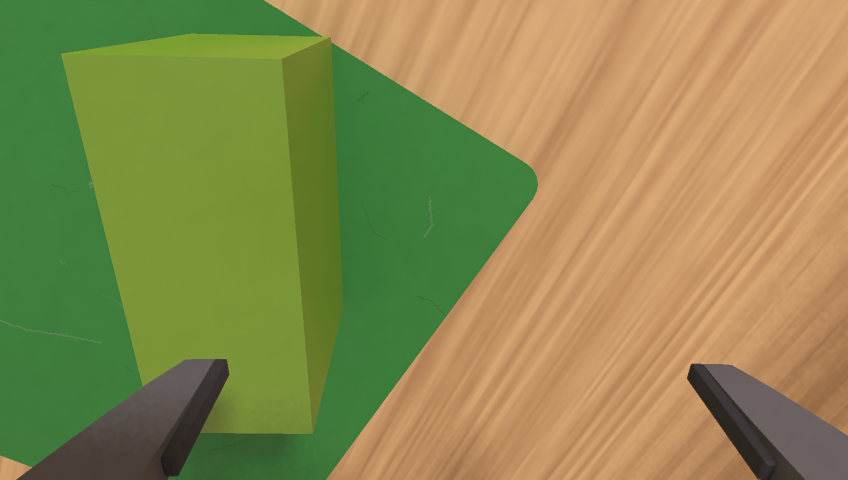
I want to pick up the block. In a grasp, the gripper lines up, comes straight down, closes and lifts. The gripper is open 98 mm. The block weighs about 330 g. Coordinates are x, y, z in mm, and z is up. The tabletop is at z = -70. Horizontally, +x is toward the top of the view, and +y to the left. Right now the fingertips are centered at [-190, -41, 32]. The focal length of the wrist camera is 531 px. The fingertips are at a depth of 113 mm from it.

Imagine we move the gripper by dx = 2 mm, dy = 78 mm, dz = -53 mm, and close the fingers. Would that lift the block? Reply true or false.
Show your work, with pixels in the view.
Open fingertips: [24, 250] and [351, 254]
Their height above the table: 49 mm
Way in: clear.
The fingers overlap it by 23 mm from their tips.
Width at the pads: 47 mm
Once gripped, the pads press on it head-on.
Weight: about 330 g
Center of mass: [248, 222], 5 mm horizontally from the middle of where it's gripped
The pads can hold that.
Answer: true

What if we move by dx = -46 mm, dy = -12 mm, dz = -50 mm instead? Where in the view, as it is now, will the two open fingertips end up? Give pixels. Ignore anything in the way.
[333, 382] and [626, 385]

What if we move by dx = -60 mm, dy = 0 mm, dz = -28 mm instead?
[288, 467] and [606, 469]

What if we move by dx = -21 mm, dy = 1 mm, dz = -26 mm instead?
[268, 368] and [625, 372]

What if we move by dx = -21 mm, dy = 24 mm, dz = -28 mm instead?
[186, 364] and [541, 367]

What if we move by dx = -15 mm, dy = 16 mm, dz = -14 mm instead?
[191, 380] and [585, 384]

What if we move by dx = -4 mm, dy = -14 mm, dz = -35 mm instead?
[322, 295] and [674, 299]

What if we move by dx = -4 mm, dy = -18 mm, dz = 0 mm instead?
[316, 378] and [767, 382]
